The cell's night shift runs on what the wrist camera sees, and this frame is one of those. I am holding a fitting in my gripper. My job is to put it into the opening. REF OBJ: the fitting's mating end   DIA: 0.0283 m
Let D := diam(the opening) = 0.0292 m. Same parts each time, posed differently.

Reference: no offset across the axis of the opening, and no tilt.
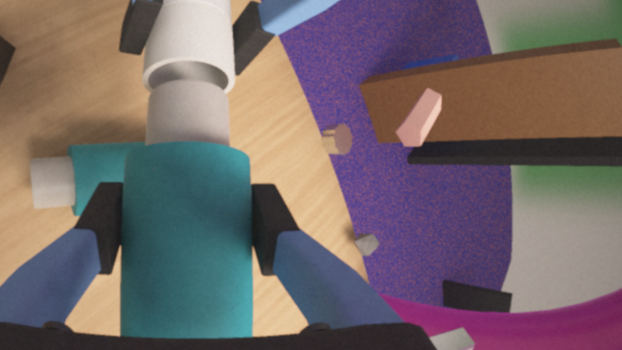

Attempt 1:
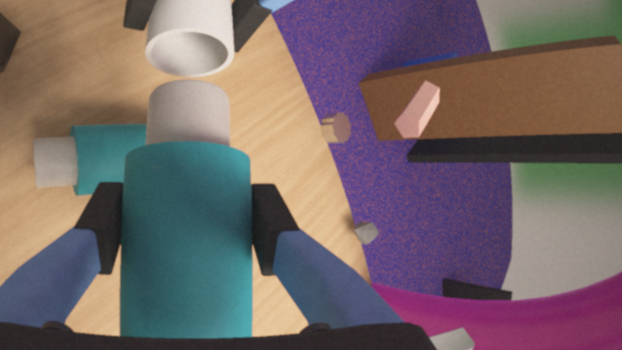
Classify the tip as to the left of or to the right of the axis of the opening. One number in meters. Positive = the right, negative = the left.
-0.0001
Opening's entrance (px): [189, 55]

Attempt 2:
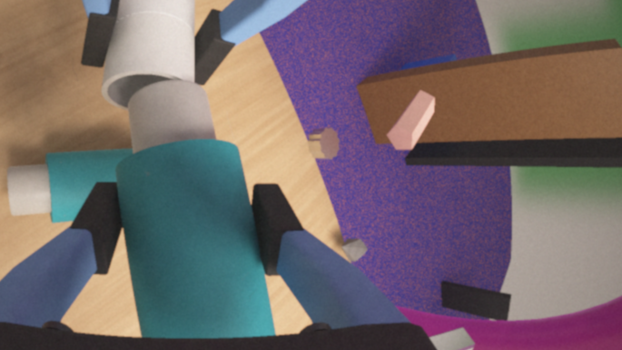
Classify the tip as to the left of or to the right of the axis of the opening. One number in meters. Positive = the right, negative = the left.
+0.0071
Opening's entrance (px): [147, 94]

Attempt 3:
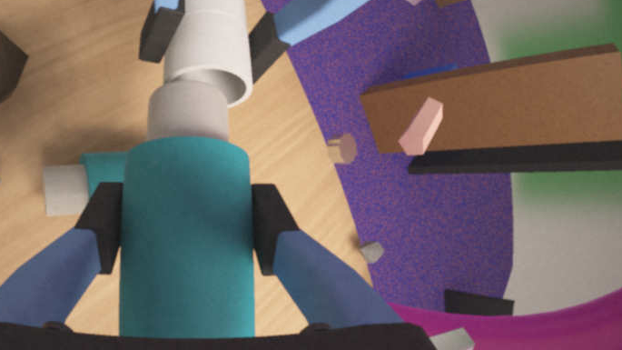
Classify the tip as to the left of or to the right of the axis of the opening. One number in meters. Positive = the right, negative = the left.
-0.0072
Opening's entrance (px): [207, 90]

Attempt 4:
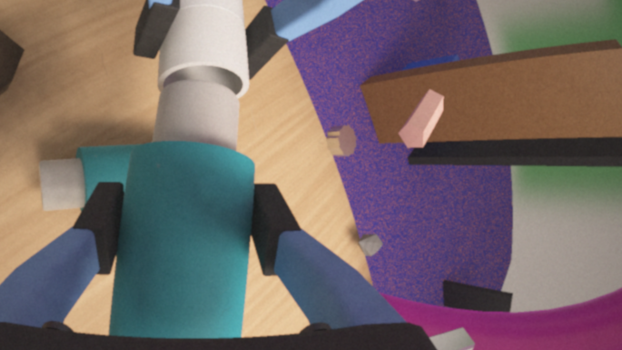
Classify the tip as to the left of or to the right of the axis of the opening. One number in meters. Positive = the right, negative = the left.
-0.0014
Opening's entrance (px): [203, 86]

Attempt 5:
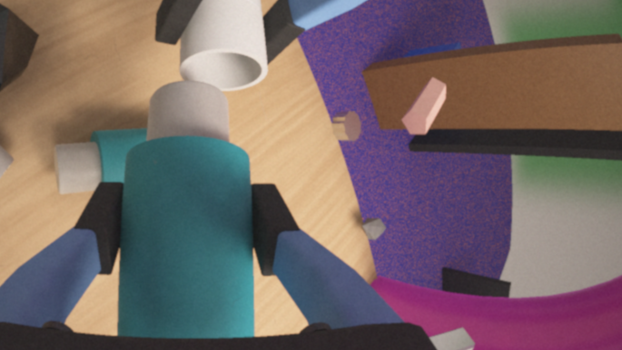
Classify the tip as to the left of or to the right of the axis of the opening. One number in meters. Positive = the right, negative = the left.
-0.0130
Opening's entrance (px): [223, 72]

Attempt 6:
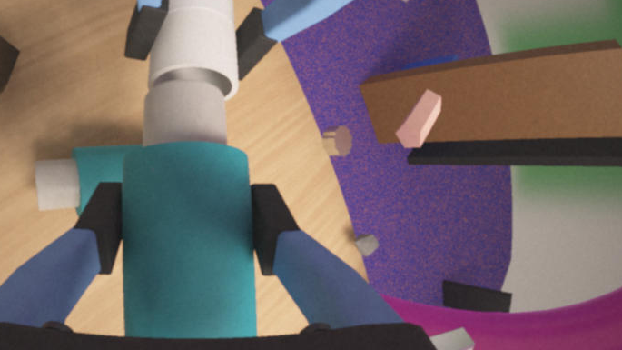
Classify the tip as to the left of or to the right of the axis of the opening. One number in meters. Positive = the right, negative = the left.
-0.0031
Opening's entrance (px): [192, 87]

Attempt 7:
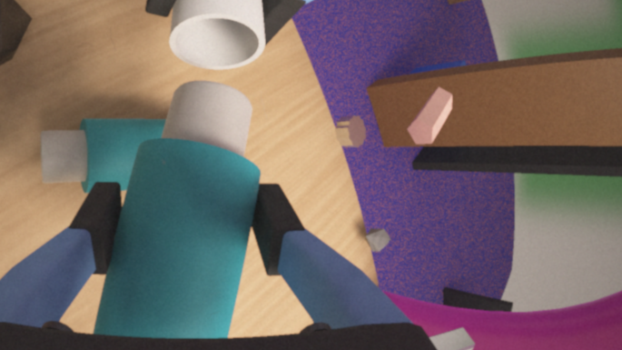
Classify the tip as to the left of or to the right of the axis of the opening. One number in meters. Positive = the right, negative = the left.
-0.0012
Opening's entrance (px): [217, 44]
